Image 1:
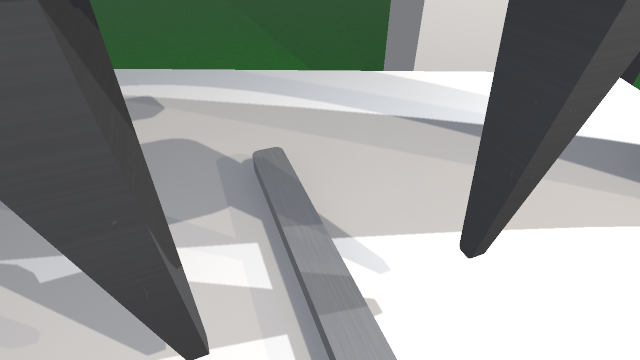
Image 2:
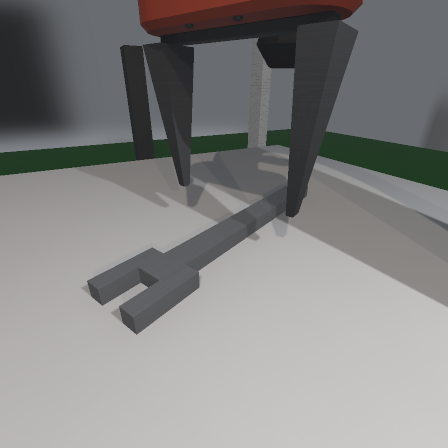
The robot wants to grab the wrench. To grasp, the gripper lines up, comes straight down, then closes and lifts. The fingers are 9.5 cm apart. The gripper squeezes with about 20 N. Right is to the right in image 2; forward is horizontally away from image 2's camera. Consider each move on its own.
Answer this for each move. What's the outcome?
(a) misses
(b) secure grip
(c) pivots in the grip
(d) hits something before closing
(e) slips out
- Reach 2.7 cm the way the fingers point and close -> b
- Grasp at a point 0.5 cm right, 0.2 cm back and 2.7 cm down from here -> b
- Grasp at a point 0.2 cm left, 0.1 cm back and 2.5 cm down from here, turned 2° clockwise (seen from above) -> b
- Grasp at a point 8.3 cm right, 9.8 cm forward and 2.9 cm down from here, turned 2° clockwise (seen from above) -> c
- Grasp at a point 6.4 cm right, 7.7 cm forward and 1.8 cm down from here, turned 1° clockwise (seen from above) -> a
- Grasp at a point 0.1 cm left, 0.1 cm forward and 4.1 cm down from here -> d
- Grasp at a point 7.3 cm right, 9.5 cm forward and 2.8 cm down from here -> c
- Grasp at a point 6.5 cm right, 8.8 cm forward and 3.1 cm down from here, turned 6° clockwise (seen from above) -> c
